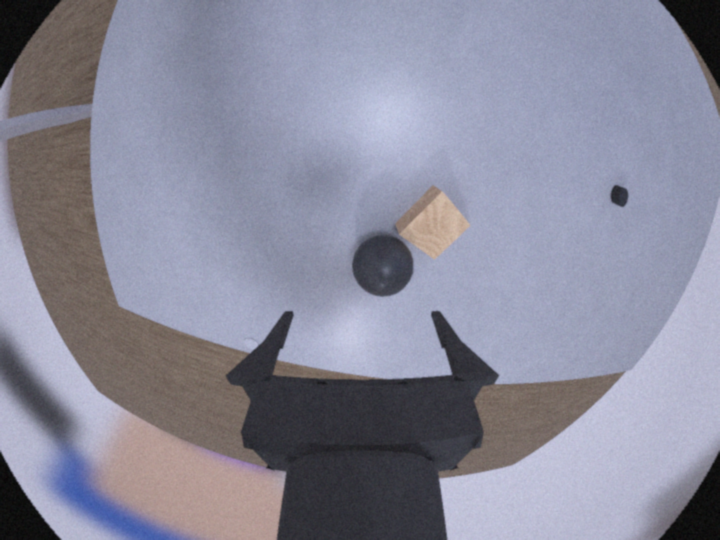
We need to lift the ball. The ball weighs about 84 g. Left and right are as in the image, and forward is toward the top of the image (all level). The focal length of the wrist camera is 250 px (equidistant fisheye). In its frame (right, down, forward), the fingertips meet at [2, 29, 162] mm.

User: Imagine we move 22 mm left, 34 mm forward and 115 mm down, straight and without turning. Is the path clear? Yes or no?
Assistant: Yes

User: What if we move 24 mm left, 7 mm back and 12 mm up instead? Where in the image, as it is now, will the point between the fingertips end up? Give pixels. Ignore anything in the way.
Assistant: [324, 333]

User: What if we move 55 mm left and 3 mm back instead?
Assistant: [281, 315]

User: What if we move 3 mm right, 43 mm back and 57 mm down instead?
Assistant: [364, 311]

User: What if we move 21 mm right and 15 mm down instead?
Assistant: [392, 300]
